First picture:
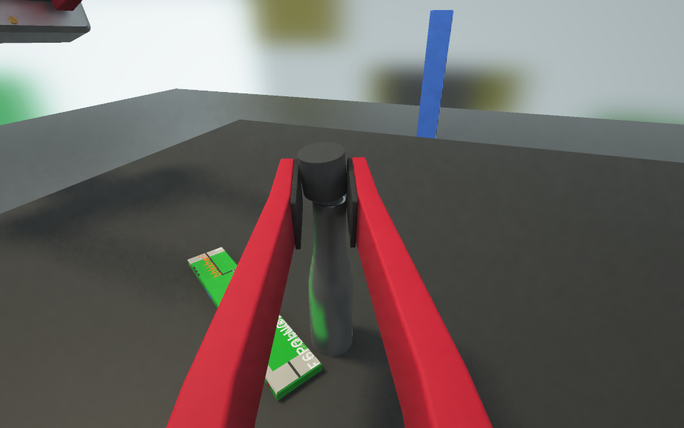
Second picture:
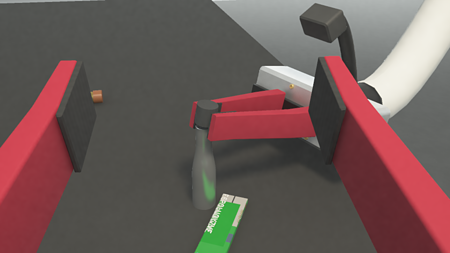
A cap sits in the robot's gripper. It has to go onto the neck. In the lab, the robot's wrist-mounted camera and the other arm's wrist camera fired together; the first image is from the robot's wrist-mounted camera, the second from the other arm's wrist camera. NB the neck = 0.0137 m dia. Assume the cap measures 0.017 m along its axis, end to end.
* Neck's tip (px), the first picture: [329, 198]
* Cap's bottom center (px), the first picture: [325, 190]
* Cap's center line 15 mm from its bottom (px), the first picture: [321, 155]
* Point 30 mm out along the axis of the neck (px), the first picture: [327, 123]
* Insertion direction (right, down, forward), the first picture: [0.00, 0.87, 0.49]
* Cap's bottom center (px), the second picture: [204, 122]
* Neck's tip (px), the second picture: [203, 125]
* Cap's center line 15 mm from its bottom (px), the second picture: [207, 106]
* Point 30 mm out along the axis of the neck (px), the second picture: [203, 92]
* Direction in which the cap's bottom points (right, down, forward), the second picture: [-0.16, 0.86, 0.48]
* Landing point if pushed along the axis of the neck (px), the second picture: [204, 126]
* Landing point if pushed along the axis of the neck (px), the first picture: [325, 199]
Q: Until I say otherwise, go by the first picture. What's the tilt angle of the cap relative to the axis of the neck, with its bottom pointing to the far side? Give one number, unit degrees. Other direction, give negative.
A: 6
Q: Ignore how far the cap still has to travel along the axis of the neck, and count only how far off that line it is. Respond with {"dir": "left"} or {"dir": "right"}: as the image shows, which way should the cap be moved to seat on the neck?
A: {"dir": "right"}
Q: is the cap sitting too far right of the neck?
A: no
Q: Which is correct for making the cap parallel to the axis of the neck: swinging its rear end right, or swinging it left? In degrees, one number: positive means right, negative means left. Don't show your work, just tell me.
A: 5
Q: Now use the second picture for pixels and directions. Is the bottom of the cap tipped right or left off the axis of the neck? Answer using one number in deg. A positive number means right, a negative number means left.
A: -8
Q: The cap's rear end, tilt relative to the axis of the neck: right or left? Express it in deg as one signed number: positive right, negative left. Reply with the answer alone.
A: 8
